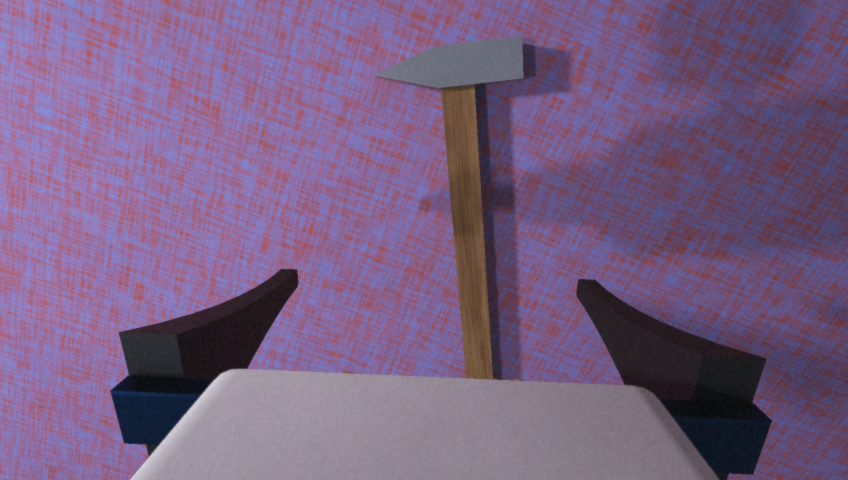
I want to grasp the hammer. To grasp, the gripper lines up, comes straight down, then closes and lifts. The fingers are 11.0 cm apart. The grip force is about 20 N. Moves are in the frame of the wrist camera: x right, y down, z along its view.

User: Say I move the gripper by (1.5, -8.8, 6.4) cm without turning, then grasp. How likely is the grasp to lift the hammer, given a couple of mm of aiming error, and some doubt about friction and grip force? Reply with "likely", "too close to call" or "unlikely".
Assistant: too close to call

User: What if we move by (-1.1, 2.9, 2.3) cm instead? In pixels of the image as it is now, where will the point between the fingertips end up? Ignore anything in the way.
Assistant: (410, 340)

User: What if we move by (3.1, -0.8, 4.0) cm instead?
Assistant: (495, 256)
